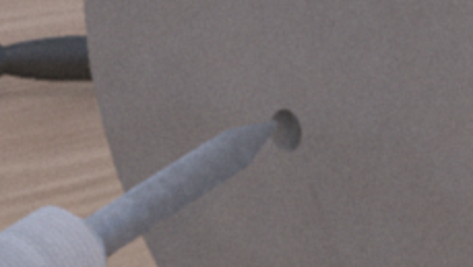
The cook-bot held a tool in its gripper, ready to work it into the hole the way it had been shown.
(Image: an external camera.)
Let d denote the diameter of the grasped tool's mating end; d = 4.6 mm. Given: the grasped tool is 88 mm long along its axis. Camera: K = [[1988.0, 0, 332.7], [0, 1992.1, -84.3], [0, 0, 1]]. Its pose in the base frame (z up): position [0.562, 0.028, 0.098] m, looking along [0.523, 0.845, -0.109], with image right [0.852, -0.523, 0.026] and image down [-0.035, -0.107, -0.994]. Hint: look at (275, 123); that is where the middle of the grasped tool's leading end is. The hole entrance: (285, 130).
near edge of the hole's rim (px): (301, 127)
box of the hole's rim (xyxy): [270, 108, 301, 152]
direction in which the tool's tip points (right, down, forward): [0.61, -0.33, 0.72]
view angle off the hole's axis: 45°
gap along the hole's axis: 2 mm
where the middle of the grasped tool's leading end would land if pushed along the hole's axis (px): (290, 120)
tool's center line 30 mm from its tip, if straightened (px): (70, 163)
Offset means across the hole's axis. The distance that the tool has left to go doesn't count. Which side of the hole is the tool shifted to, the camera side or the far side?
The camera side, 1 mm.
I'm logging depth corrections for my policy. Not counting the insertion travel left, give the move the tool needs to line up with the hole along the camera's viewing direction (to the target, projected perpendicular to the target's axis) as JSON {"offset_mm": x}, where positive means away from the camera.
{"offset_mm": 1}
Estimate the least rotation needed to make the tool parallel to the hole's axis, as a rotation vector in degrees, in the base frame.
[-4, 15, -4]
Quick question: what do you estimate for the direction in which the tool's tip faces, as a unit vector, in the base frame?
[0.91, 0.33, 0.26]
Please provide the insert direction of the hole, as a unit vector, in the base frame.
[0.96, 0.27, 0.00]
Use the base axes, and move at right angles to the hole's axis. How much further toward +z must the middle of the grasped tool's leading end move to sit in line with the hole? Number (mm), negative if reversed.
-1
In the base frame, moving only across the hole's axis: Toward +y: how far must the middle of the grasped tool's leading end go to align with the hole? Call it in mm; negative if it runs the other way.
1
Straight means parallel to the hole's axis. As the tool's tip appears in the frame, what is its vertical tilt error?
Tip tilted up
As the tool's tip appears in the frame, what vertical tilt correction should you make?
Tip tilted down
